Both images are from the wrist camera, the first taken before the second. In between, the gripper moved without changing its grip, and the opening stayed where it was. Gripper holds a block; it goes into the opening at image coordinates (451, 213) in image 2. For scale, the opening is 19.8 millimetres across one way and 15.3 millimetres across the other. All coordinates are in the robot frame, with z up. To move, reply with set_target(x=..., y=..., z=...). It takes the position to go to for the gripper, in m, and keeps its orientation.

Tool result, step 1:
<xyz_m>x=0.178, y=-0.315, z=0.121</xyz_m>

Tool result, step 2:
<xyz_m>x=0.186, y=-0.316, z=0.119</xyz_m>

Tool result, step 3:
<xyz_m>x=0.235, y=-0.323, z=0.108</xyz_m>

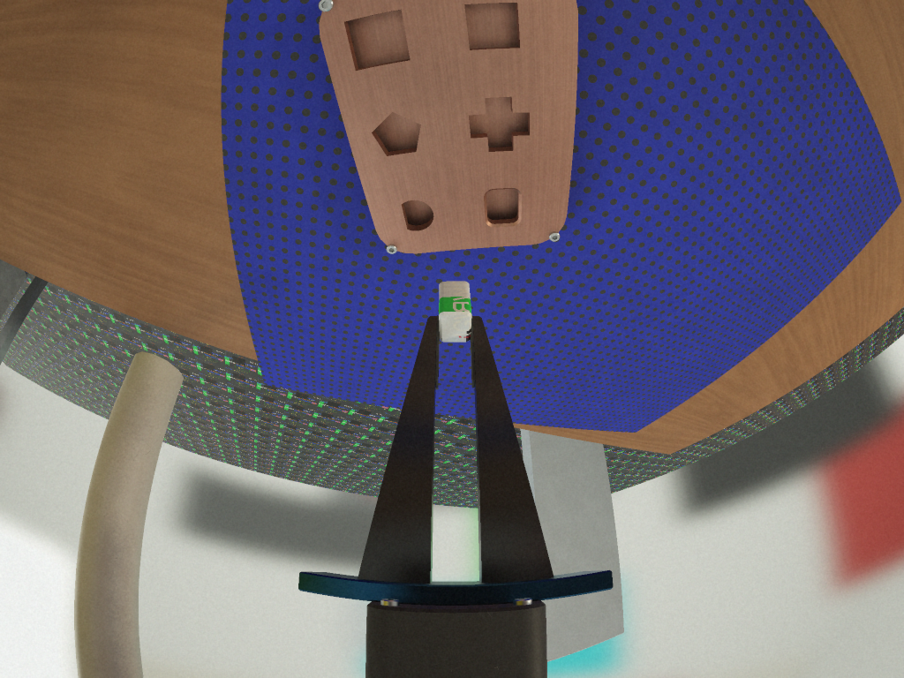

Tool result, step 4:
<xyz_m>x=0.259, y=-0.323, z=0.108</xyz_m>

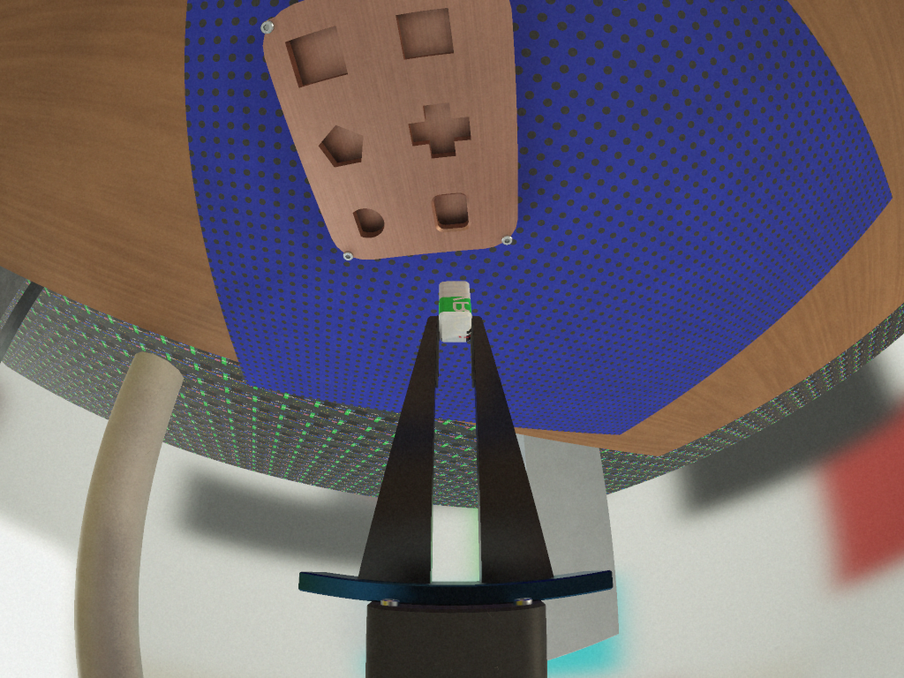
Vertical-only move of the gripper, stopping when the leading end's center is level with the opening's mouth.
set_target(x=0.259, y=-0.323, z=0.069)
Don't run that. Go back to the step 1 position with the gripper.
set_target(x=0.178, y=-0.315, z=0.121)
